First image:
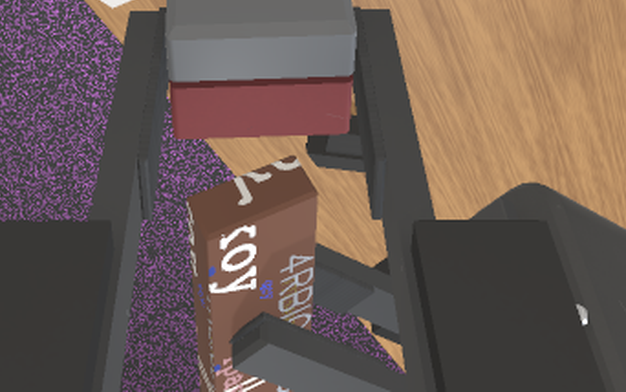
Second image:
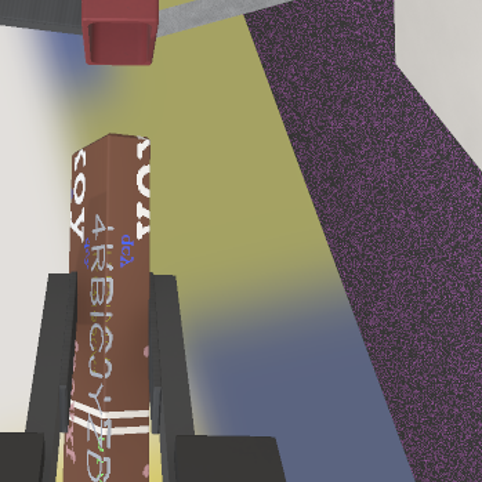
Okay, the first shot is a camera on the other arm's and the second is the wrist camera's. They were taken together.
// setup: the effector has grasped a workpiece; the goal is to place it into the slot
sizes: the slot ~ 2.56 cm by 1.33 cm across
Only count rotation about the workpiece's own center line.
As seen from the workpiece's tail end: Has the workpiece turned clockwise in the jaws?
Yes

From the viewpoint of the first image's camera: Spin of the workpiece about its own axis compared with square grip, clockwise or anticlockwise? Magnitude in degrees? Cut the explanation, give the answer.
Anticlockwise, 22.7°

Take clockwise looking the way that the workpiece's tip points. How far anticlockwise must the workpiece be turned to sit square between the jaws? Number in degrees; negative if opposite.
+22.7
